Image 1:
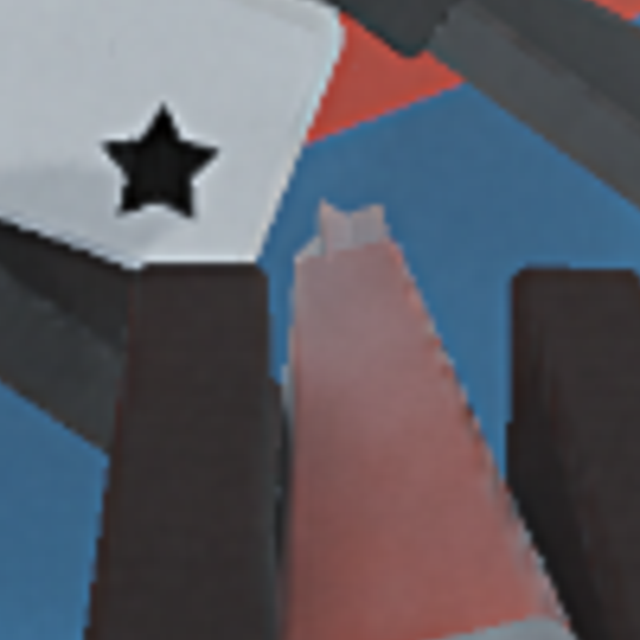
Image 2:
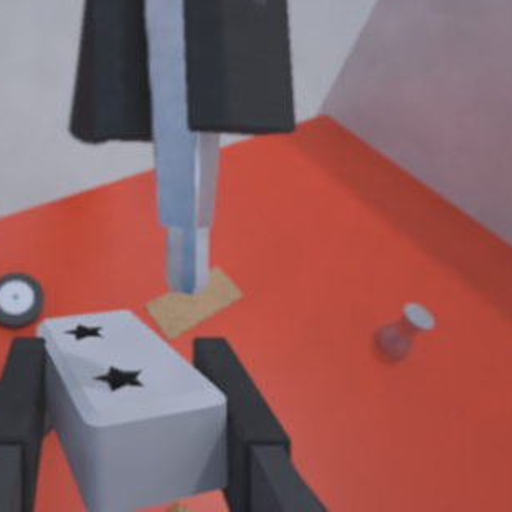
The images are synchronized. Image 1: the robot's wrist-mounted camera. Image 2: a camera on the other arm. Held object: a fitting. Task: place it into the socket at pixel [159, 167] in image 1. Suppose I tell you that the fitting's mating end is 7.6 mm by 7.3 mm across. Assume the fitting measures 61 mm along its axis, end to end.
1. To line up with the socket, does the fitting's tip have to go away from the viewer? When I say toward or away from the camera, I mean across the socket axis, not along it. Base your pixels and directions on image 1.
Yes

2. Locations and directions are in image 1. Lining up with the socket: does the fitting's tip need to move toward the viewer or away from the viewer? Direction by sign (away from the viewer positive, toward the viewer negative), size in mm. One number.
2.0

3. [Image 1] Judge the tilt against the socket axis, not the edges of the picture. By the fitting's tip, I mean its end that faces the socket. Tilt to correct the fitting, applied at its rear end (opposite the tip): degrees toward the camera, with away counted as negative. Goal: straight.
-5°

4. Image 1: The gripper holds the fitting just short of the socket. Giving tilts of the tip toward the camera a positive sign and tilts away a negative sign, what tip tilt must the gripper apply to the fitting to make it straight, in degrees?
+5°

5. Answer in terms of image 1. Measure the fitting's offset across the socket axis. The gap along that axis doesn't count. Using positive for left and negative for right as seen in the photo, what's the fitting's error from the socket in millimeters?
-14.3 mm
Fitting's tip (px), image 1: [343, 237]
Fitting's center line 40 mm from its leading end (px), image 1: [397, 536]
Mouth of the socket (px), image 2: [120, 378]
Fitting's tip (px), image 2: [184, 291]
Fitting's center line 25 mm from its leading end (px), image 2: [186, 148]
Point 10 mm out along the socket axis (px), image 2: [119, 324]
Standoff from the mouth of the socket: 18.8 mm
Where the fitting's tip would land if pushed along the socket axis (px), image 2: [188, 403]
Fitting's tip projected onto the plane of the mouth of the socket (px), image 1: [325, 129]

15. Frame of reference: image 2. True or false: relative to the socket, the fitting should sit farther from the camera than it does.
True

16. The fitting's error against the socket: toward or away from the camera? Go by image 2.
Toward
